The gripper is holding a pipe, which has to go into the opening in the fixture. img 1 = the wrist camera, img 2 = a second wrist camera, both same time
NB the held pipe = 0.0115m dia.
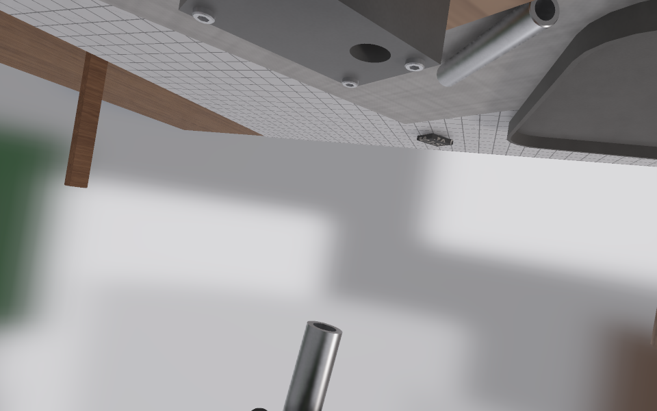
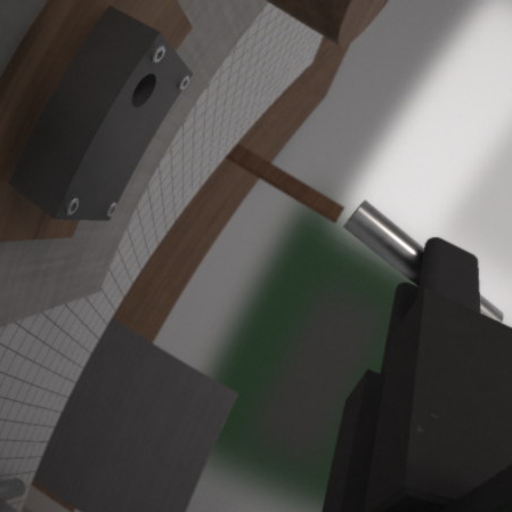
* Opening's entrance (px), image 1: [370, 53]
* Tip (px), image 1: [324, 327]
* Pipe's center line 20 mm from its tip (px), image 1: [307, 391]
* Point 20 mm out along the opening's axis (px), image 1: [360, 117]
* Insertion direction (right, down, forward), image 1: [0.15, -0.99, 0.02]
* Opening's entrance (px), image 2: [144, 90]
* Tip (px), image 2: [354, 213]
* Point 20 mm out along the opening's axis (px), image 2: [187, 116]
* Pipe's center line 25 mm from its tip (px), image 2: [412, 260]
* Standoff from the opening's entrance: 85.6 mm
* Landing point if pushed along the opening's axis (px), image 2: [148, 90]
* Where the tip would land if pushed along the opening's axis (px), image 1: [366, 57]
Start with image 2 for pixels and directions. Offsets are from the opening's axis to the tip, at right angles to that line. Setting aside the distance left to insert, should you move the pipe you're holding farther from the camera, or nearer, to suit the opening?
Nearer
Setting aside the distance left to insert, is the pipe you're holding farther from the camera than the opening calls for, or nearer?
Farther
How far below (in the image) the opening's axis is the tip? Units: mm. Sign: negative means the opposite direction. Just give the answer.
-0.8
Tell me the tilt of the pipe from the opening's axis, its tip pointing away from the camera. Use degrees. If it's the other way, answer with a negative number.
0
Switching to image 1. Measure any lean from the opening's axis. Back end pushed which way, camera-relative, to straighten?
Away from the camera.
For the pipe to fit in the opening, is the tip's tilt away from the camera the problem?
Yes
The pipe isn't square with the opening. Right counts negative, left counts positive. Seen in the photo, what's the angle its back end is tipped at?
7°
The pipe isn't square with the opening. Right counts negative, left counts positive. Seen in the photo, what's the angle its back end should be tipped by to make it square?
-7°
